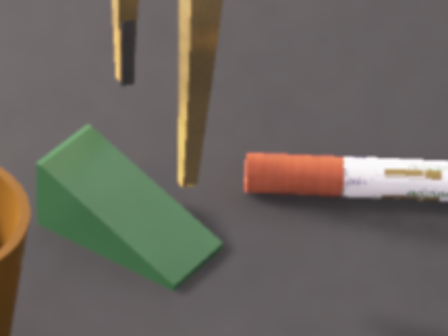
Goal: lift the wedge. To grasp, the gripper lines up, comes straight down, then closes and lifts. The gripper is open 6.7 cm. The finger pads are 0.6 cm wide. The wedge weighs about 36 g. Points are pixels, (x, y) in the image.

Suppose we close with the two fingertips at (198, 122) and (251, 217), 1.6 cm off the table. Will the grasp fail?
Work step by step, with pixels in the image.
Way in: clear.
Between the pads: nothing. They close 2.6 cm to the side of it.
Answer: Yes
